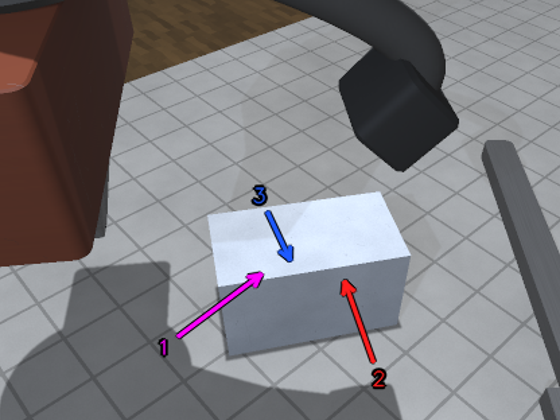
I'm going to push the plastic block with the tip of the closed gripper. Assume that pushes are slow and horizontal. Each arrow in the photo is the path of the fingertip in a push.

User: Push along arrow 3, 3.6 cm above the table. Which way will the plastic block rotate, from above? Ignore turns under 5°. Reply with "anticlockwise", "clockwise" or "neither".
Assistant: anticlockwise
